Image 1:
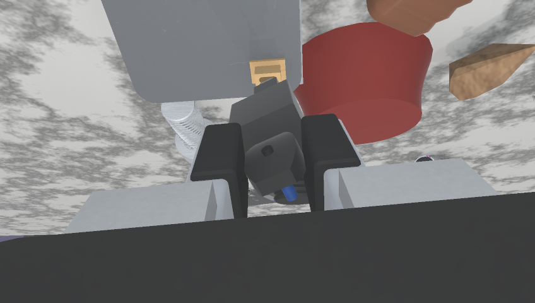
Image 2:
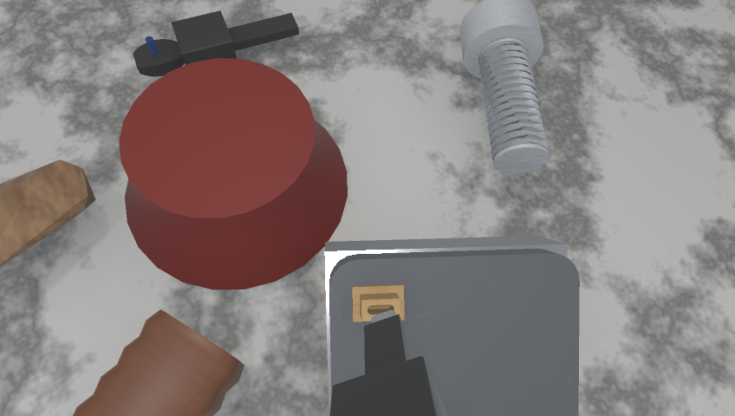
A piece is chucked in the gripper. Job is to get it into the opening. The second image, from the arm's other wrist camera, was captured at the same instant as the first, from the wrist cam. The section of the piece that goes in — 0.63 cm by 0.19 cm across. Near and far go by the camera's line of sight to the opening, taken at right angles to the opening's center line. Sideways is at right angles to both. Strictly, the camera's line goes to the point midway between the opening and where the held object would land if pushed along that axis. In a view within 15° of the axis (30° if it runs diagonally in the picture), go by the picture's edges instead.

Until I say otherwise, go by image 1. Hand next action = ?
Swing the piece's back end 2 degrees left and 13 degrees away from the camera, pivoting on its leading end. Roll it 20 degrees clockwise, as seen from its back end. Move the piece 1 mm away from the camera. Then guide it straight in.
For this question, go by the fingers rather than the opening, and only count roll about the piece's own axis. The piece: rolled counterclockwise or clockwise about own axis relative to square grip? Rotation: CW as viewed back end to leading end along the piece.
counterclockwise
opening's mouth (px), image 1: (267,79)
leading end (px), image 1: (266,82)
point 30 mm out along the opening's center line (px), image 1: (266,126)
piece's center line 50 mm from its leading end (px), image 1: (272,139)
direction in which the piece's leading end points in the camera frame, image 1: [-0.03, -0.46, 0.89]
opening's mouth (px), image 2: (380,309)
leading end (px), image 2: (383,315)
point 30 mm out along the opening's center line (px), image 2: (396,350)
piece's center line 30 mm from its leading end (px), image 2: (390,393)
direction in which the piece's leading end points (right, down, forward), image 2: [-0.01, -0.29, 0.96]
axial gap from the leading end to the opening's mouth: 3 mm
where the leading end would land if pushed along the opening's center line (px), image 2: (381,312)
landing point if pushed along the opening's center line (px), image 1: (267,78)
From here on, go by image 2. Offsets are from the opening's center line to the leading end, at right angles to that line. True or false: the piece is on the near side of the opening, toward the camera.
False
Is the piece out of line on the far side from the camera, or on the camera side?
On the far side from the camera, 1 mm.
